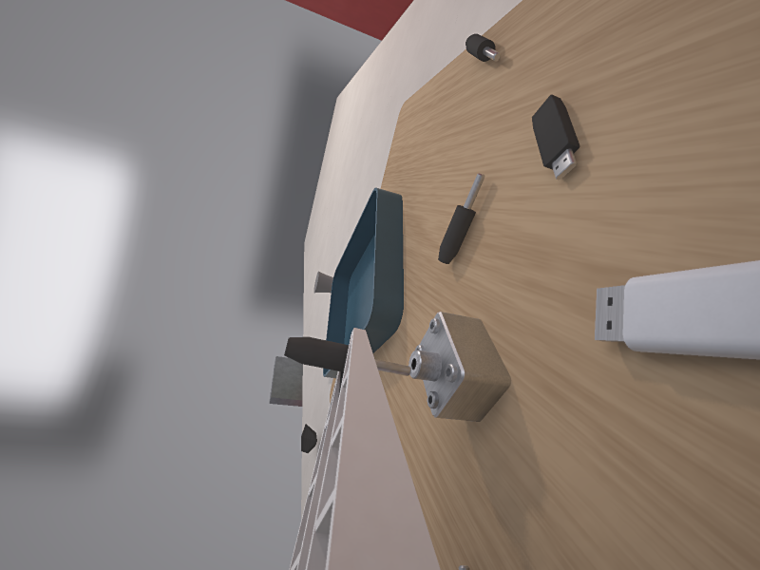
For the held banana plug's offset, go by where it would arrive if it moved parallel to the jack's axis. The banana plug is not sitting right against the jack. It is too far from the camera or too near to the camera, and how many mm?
Too near to the camera, by 2.8 mm.
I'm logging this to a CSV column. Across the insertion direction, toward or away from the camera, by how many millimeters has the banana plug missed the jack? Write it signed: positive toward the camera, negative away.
2.8
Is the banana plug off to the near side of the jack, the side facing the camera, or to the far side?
near
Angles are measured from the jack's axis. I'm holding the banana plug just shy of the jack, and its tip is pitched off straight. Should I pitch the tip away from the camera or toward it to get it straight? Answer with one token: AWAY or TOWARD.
AWAY
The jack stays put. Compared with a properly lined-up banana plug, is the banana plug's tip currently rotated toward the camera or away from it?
The tip is rotated 4° toward the camera.
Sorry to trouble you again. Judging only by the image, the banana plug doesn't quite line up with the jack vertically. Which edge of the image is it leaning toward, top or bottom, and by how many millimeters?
Bottom, 3.1 mm
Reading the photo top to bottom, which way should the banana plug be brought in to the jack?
Toward the top
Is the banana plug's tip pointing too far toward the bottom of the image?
Yes
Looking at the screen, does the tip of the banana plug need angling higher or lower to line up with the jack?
Higher
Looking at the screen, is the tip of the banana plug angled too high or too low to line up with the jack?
Too low
